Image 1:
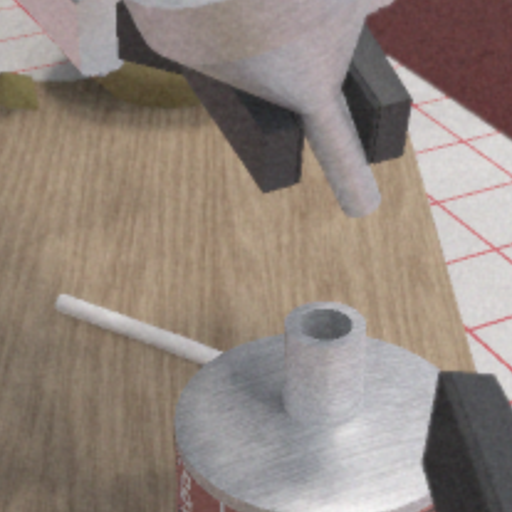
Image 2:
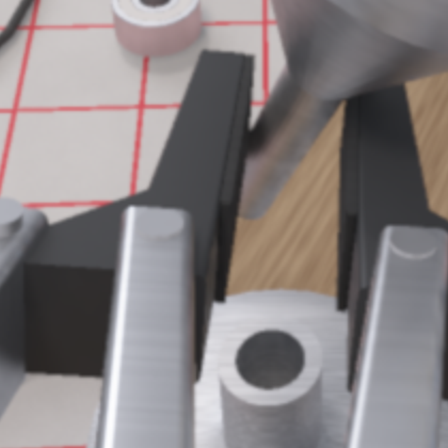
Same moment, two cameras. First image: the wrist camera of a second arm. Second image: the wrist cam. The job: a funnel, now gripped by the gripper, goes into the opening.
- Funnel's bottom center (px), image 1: (361, 203)
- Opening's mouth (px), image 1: (325, 324)
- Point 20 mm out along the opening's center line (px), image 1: (328, 231)
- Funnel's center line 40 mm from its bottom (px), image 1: (281, 21)
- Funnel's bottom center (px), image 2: (244, 199)
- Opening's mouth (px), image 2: (270, 359)
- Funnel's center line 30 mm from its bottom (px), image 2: (337, 44)
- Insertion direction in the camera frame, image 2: [-0.04, 0.77, 0.63]
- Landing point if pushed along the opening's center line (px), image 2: (250, 325)
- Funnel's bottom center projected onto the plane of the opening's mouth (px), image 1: (355, 336)

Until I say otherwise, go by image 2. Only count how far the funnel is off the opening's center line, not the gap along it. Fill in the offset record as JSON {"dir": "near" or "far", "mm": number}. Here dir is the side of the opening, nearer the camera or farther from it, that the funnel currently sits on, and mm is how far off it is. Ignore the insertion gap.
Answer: {"dir": "far", "mm": 6.1}

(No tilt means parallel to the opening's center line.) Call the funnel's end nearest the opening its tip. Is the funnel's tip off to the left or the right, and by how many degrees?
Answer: The left, 24°

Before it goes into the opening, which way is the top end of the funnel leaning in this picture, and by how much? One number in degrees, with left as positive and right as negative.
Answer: -24°

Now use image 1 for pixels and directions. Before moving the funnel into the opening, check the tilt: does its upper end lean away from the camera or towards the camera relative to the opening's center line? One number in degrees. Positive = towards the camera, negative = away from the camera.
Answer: 13

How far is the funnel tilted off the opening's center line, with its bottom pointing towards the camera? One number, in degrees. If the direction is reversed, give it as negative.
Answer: -13

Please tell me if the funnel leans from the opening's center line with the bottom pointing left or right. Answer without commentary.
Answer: Right

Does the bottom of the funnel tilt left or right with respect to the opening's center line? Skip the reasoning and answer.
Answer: Right
